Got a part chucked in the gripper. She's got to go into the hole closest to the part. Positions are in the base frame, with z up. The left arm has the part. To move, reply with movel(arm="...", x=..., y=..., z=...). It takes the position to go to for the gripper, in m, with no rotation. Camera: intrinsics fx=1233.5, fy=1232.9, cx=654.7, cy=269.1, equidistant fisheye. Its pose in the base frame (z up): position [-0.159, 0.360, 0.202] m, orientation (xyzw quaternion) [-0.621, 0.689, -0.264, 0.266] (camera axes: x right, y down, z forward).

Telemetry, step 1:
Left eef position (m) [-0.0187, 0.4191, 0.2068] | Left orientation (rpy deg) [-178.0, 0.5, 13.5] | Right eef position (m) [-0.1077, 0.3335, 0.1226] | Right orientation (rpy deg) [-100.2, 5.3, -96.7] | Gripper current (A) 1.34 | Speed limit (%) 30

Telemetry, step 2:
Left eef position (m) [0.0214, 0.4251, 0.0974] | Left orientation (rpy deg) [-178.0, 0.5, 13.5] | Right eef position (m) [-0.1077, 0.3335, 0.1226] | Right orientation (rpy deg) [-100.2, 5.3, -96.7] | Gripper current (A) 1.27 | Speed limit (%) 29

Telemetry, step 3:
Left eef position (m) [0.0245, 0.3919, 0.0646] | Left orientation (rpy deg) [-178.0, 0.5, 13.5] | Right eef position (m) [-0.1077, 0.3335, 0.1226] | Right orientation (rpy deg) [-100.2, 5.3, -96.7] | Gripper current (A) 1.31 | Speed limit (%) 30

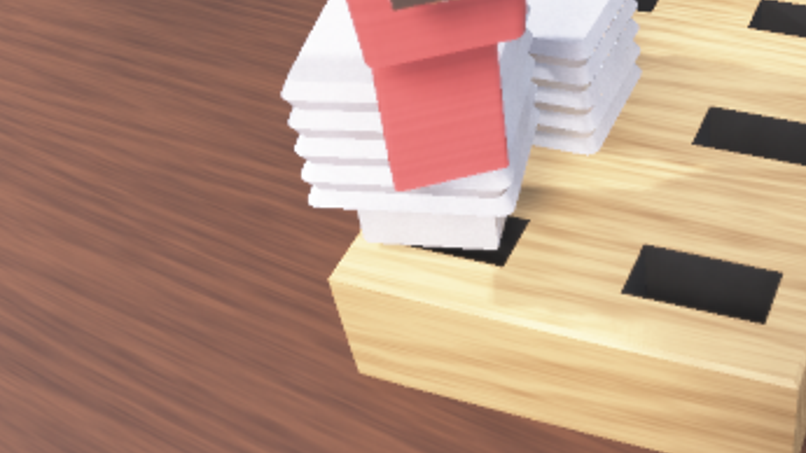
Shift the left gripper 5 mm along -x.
movel(arm="left", x=0.0195, y=0.3919, z=0.0646)

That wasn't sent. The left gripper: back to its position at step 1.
movel(arm="left", x=-0.0187, y=0.4191, z=0.2068)
